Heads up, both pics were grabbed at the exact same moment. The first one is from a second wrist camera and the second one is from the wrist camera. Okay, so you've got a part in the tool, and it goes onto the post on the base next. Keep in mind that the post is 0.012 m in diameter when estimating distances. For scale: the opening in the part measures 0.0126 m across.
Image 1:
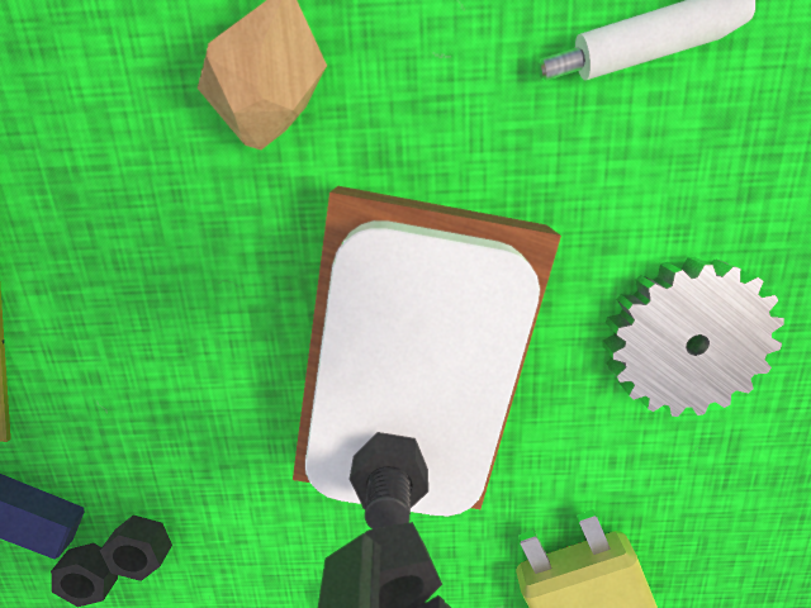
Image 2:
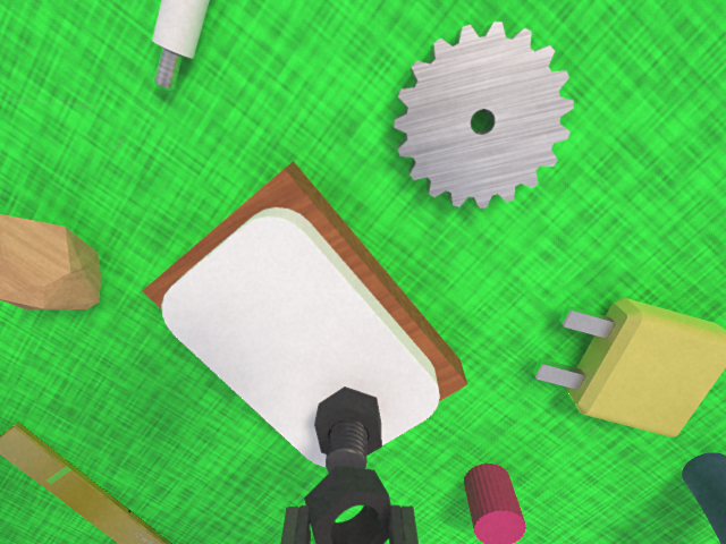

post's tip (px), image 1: [387, 517]
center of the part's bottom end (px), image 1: [382, 553]
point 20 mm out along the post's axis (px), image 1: [382, 587]
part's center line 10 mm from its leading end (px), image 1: [396, 594]
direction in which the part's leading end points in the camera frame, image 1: [-0.35, -0.47, 0.81]
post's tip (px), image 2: [345, 465]
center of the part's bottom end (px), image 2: [343, 500]
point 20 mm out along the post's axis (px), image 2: [339, 530]
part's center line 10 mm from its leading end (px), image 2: [355, 528]
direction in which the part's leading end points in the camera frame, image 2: [-0.33, -0.20, 0.92]
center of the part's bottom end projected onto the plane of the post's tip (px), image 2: [346, 468]
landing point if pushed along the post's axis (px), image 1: [384, 520]

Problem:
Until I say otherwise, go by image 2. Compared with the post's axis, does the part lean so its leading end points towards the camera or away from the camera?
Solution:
away

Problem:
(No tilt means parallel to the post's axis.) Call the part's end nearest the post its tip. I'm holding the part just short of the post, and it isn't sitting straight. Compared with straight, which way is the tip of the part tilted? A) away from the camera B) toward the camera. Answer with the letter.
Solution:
A

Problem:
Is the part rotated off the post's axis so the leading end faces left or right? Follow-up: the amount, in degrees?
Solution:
20 degrees left

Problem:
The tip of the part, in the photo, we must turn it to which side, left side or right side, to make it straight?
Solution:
right
